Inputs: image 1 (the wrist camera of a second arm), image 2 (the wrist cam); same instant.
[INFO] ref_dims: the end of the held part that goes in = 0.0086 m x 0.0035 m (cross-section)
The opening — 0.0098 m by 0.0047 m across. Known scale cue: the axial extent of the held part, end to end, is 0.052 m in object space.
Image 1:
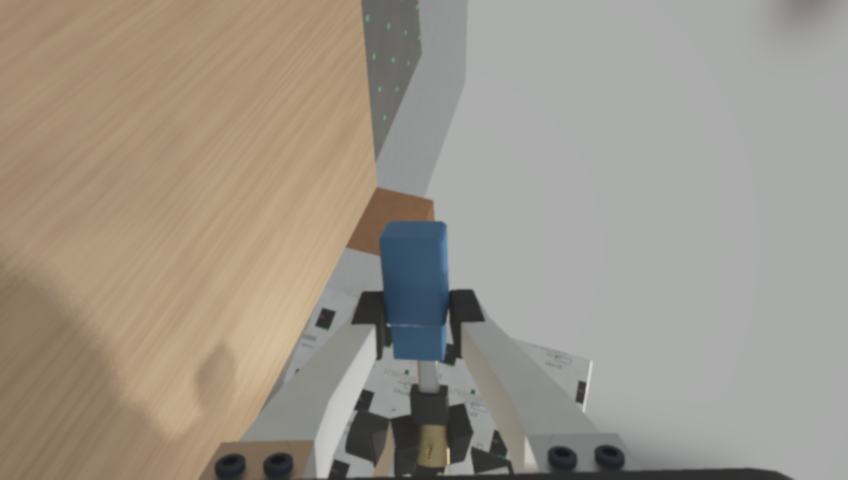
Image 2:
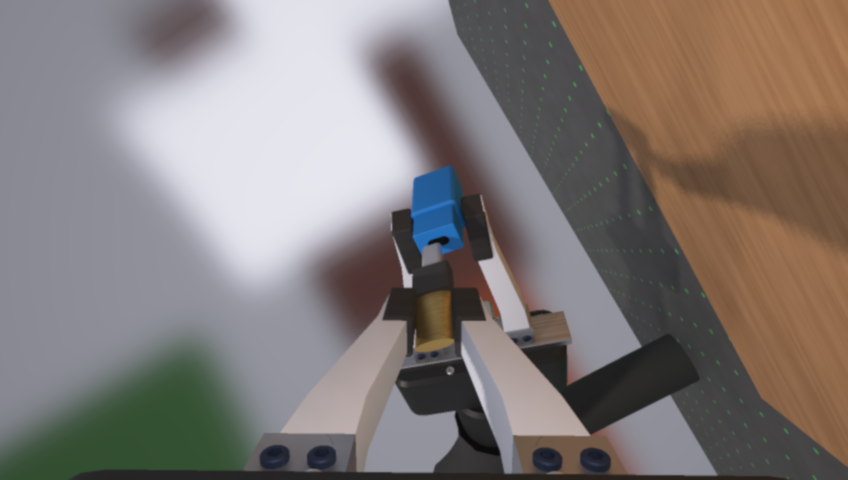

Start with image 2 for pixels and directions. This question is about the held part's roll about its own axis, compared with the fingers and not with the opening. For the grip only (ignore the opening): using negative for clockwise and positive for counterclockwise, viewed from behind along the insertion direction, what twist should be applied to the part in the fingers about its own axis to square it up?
-21°

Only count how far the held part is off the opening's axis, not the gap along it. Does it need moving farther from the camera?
Yes.

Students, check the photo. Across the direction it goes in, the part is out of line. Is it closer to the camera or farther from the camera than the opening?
Closer

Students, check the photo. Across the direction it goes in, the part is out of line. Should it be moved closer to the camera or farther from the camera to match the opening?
Farther

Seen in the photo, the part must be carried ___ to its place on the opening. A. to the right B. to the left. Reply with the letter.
A

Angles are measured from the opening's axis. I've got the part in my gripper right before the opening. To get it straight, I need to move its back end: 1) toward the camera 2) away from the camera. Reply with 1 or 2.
1

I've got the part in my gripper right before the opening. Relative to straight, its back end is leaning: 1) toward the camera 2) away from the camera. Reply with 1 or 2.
2

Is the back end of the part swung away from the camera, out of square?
Yes
